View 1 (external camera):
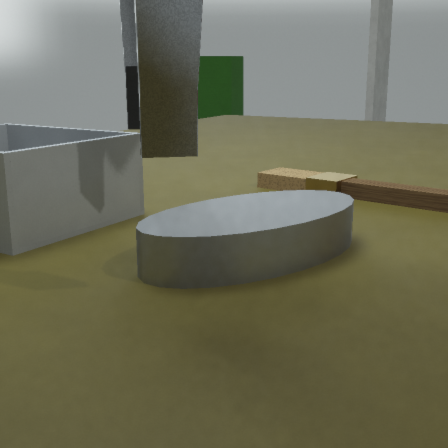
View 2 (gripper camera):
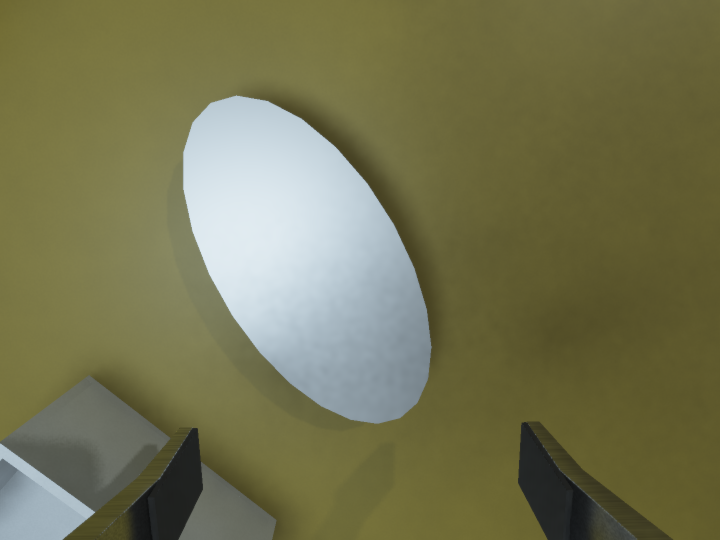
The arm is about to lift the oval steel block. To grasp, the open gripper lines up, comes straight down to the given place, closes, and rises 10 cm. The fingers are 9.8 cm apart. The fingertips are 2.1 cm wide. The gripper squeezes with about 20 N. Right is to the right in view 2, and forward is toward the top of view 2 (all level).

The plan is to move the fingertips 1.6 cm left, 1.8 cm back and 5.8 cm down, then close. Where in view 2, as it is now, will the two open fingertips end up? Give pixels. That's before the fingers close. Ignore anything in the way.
(208, 417) and (435, 414)

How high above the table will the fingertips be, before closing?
0.5 cm

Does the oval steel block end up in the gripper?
No.
